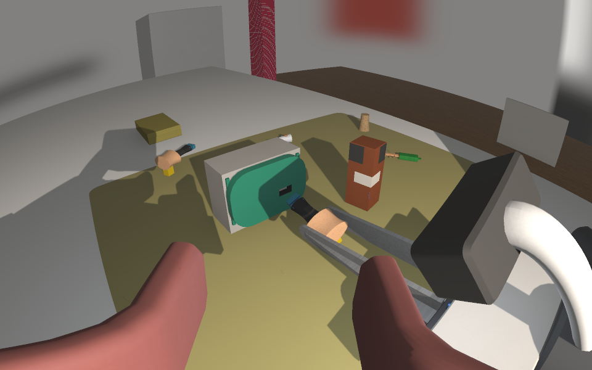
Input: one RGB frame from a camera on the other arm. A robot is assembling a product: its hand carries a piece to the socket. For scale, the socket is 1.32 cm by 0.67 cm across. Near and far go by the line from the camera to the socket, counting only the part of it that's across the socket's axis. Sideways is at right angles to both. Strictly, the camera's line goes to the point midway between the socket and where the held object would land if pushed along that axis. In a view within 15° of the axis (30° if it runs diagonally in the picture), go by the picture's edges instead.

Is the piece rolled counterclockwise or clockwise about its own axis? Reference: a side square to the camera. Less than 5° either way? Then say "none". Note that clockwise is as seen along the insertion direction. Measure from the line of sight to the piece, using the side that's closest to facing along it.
Clockwise
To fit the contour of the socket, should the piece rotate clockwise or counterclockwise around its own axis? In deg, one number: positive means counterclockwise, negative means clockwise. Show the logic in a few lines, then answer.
Across its tip, its midline runs from (286, 202) to (296, 194)
Matched to the socket, that would run from (286, 200) to (296, 196)
So it's rolled about 27° counterclockwise
So: -27
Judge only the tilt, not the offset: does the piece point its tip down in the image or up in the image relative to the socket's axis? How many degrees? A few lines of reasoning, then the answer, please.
Tip at (291, 198)
50 mm back along its center line: (329, 231)
If it were straight, that would be at (333, 226)
The difference has a component of 6.2 px down in the image
At about 1.33 px/mm, that's 6.2 / 1.33 = 4.7 mm
Its rear end leans asin(4.7 / 50) = 5° that way, so its tip points up in the image
So: Up, 5°
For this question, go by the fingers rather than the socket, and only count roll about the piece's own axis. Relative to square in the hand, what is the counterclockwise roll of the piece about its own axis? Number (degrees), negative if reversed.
+17
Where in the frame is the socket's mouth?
(285, 190)
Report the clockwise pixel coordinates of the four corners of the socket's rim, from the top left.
(279, 189), (291, 184), (291, 191), (279, 196)
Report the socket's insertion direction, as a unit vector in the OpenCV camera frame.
[-0.63, -0.39, 0.67]
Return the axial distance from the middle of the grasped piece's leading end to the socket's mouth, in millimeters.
11.5 mm
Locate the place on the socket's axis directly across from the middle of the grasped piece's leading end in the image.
(293, 195)
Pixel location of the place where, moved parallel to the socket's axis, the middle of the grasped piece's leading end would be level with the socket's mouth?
(283, 192)
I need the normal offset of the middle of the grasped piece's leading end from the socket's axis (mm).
3.0 mm
